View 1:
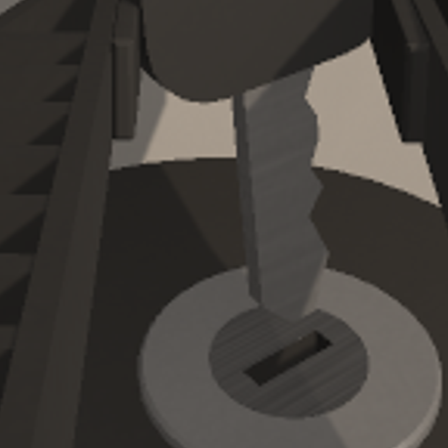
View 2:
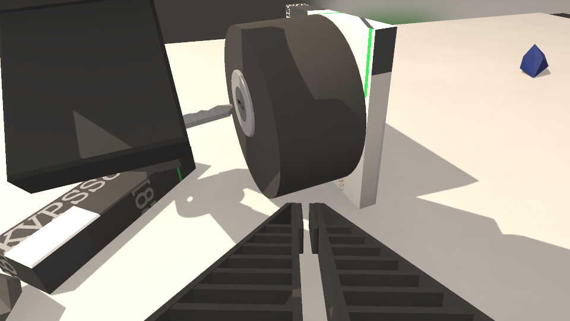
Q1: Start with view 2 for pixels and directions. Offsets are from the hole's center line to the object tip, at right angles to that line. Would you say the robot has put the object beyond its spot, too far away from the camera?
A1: Yes

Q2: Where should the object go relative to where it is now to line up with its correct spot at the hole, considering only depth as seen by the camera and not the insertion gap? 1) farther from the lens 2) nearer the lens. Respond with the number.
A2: 2

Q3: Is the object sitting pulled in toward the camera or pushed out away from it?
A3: Pushed out away from the camera, 2.8 mm.

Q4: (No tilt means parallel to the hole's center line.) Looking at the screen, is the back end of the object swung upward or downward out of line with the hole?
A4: downward
